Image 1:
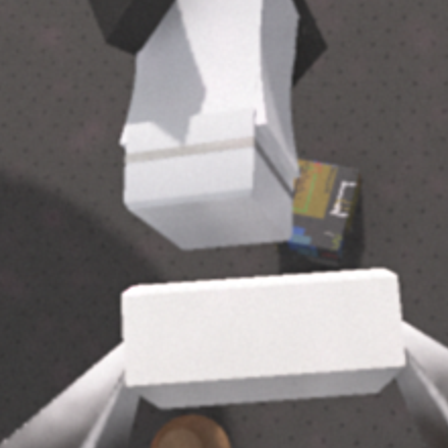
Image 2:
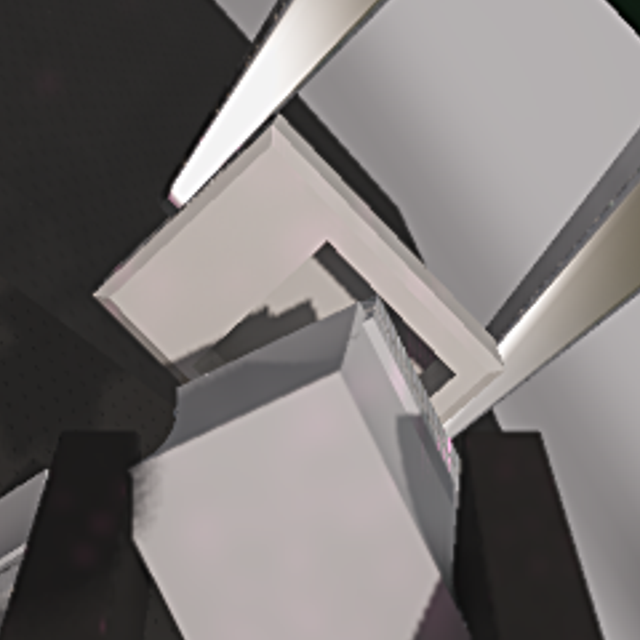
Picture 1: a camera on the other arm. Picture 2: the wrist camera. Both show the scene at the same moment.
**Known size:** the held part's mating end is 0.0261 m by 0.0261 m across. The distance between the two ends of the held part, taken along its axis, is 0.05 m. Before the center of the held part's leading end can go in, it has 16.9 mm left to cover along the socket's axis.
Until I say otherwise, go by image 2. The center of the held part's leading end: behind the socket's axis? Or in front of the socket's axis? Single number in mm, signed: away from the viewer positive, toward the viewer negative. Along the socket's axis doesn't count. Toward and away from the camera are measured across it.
2.3
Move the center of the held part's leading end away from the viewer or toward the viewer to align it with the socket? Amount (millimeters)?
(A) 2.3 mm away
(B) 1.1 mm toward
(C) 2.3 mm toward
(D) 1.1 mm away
C
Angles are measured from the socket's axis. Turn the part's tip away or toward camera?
toward
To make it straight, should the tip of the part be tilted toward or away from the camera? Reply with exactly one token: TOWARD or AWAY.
TOWARD
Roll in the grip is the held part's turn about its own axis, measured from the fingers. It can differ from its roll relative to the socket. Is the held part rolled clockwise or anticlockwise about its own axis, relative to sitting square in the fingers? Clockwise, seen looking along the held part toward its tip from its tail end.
Anticlockwise
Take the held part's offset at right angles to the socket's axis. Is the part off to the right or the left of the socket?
It's off to the right.
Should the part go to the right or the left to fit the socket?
It should go to the left.
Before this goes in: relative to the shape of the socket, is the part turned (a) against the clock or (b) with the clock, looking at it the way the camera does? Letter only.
b
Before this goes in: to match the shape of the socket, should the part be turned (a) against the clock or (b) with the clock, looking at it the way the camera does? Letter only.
a
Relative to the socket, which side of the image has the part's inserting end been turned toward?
Right
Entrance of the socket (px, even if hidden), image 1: (231, 304)
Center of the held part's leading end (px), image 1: (213, 225)
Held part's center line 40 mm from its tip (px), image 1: (217, 43)
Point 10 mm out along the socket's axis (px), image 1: (228, 256)
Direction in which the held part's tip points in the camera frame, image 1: [-0.01, 0.99, -0.13]
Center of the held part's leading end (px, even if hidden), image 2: (331, 426)
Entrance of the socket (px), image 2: (323, 370)
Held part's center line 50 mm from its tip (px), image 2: (293, 572)
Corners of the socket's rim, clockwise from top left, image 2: (192, 365), (327, 240), (456, 374), (320, 496)
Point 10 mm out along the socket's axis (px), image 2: (322, 391)
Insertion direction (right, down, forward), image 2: [0.04, -0.15, 0.99]
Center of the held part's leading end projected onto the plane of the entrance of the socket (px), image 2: (333, 386)
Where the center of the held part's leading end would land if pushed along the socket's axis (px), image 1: (218, 306)
